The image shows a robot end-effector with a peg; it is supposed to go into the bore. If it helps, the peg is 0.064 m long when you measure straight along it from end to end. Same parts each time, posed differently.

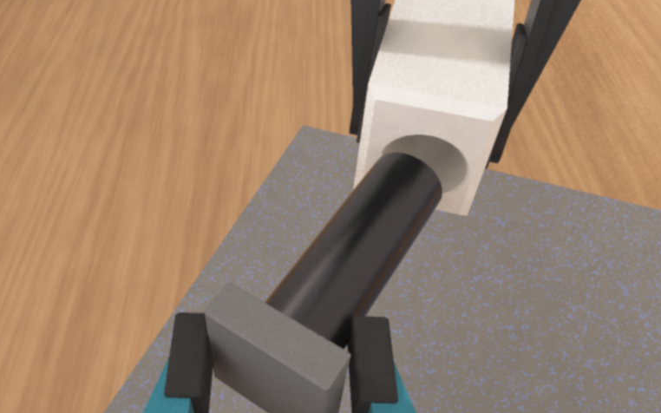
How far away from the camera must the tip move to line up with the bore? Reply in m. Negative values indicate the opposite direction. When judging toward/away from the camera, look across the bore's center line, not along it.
0.006
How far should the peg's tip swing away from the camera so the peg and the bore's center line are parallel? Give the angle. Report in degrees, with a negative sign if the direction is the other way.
-1
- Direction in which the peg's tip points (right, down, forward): [0.57, -0.60, 0.56]

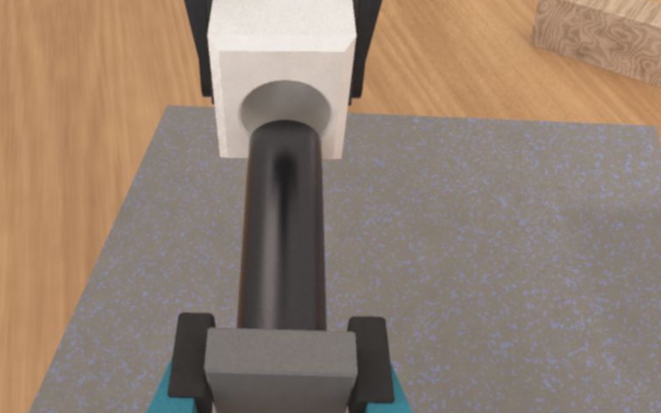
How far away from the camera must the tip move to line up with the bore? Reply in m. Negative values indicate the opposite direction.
-0.007
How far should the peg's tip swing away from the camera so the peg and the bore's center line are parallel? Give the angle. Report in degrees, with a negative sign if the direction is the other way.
4
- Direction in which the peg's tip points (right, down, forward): [0.04, -0.80, 0.60]

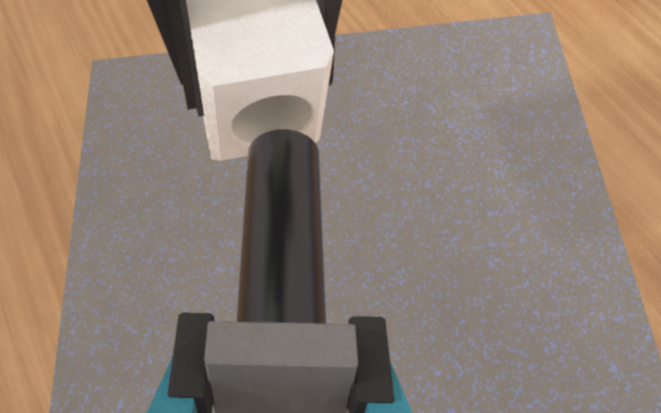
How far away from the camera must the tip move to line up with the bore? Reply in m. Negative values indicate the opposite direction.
0.003
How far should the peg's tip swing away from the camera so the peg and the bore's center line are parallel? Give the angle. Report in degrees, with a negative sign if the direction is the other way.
-15
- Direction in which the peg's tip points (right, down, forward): [0.03, -0.75, 0.67]

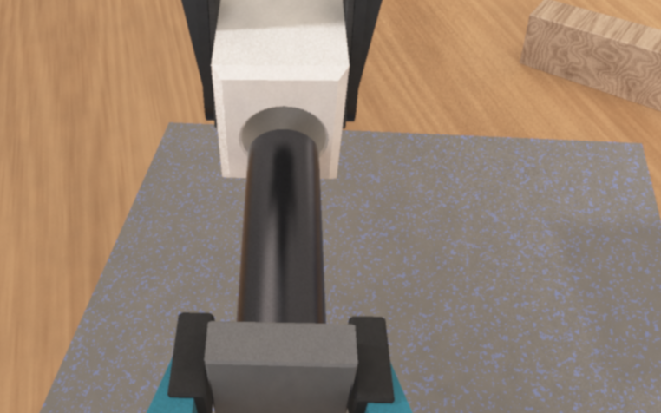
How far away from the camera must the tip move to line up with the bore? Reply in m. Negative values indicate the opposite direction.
0.000
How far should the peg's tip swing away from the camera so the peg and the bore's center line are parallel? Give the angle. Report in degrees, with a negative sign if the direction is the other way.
0
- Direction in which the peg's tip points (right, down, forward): [0.03, -0.75, 0.67]

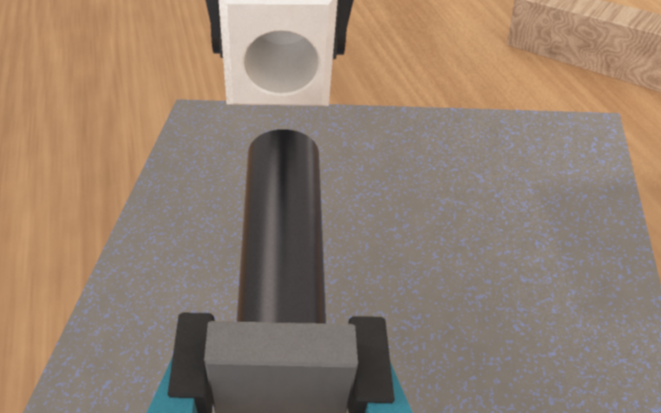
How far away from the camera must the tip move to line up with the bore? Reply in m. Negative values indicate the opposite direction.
-0.001
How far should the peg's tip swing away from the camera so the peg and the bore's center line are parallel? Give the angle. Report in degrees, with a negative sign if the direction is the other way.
2
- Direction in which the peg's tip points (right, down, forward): [0.03, -0.75, 0.67]

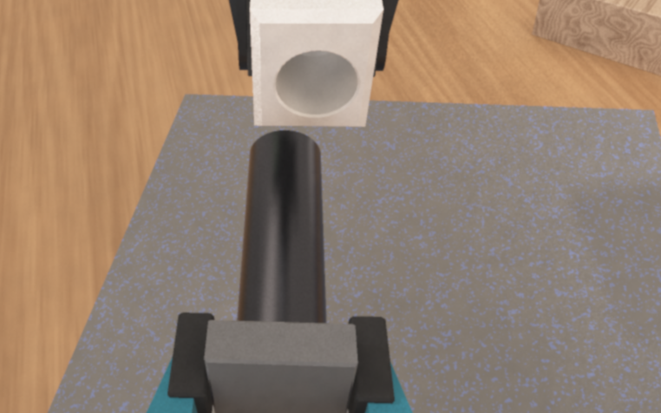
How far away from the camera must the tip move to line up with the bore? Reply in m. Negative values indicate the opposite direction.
-0.006
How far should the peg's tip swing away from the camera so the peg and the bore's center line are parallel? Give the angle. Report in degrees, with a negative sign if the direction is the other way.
-1
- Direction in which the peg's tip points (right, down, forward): [0.04, -0.74, 0.67]

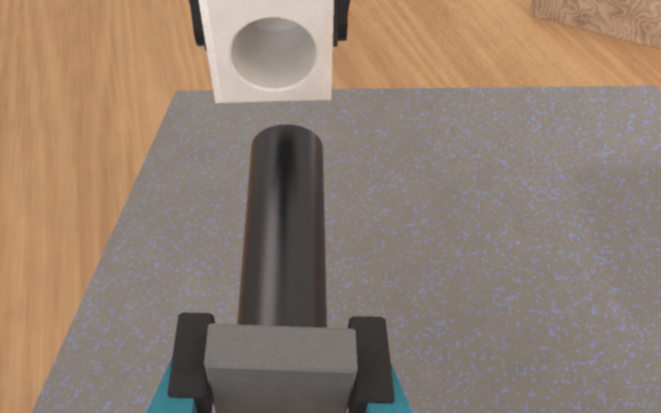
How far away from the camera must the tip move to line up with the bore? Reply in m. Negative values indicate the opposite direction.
-0.014
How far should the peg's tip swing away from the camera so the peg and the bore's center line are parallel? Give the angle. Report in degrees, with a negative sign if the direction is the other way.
2
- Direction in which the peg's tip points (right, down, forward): [0.05, -0.77, 0.63]

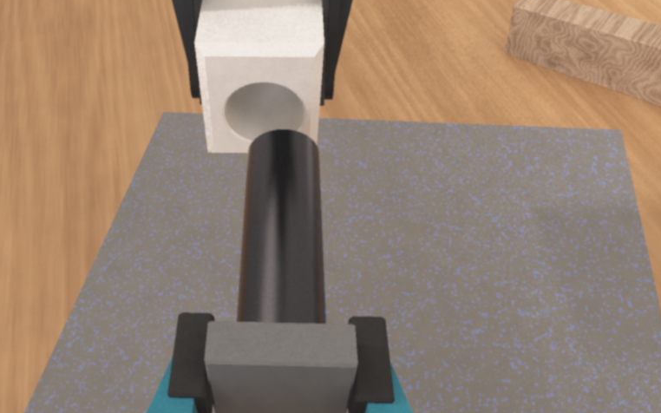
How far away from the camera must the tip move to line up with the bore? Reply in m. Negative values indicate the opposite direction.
0.002
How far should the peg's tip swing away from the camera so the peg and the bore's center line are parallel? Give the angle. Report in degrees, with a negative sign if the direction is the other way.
0
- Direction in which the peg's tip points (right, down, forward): [0.03, -0.75, 0.67]
